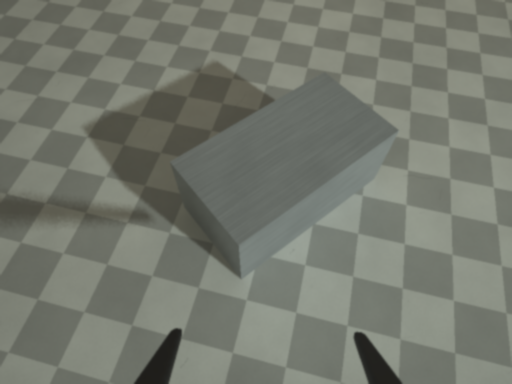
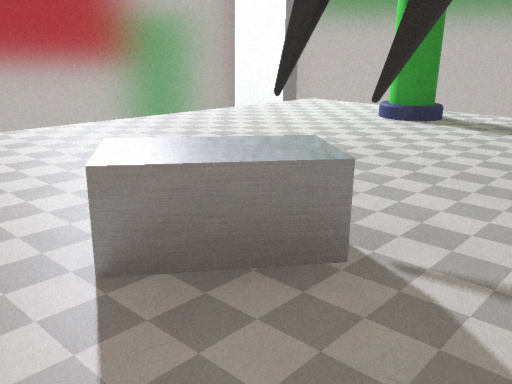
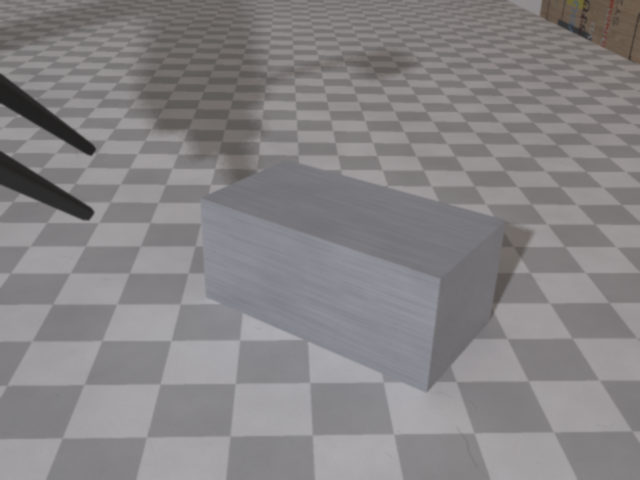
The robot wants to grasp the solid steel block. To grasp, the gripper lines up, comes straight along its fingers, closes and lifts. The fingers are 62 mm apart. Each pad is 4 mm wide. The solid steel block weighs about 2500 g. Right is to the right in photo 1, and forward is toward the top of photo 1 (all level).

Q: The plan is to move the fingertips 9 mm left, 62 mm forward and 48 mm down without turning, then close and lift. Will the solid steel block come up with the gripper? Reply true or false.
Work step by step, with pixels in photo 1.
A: Open fingertips: [190, 232] and [302, 234]
Their height above the table: 17 mm
Way in: clear.
The fingers overlap it by 28 mm from their tips.
They meet a corner or a slope.
That's too steep for friction to hold.
Answer: false

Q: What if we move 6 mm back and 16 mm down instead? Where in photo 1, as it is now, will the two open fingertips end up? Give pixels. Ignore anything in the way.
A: [186, 357] and [346, 360]

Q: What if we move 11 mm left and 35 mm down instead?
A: [169, 347] and [309, 350]
